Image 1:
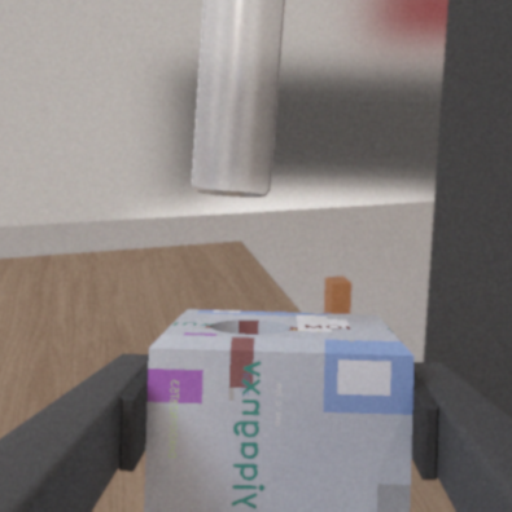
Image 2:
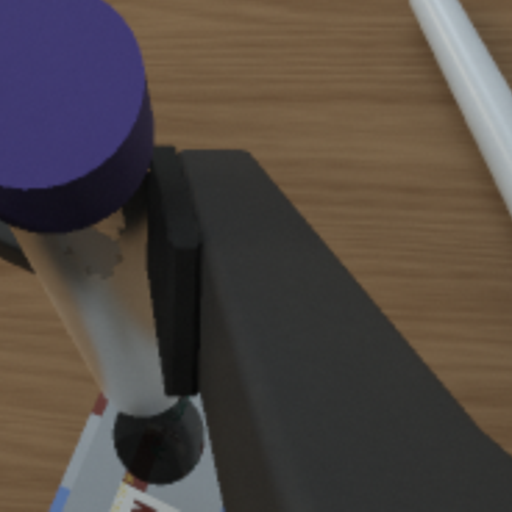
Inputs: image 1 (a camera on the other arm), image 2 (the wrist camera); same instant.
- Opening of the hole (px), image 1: (250, 326)
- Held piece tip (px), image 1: (230, 193)
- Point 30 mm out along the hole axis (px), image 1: (255, 155)
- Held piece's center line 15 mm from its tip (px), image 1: (237, 102)
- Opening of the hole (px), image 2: (159, 435)
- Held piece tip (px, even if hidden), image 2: (143, 368)
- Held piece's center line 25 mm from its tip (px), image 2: (128, 330)
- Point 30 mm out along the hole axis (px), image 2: (173, 402)
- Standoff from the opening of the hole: 23.1 mm
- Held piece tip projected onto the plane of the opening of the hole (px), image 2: (135, 396)
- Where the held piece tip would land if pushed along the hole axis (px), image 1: (226, 332)
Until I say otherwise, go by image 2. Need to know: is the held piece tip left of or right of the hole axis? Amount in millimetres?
3.6 mm left
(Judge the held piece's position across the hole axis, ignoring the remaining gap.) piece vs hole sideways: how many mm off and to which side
3.6 mm, left
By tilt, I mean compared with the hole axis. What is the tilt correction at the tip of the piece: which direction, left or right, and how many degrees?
Left, 7°
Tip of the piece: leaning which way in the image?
Right
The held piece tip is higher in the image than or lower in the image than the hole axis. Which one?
Higher
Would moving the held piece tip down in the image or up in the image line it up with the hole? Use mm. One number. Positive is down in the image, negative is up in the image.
5.5
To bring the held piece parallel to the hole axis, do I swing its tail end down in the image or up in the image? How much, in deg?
0°
